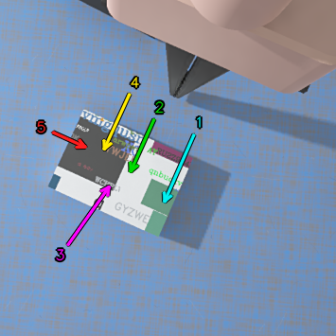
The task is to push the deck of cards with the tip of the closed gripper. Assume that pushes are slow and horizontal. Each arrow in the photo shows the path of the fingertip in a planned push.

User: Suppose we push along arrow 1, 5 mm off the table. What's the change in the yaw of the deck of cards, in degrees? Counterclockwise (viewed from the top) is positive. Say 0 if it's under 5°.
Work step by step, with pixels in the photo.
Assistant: The push goes from (193, 135) to (164, 201).
In the photo, it goes mostly down.
The center of mass is at (120, 173).
The push's line passes right of the center of mass.
Pushing down, right of the center of mass, turns it clockwise.
Answer: -35
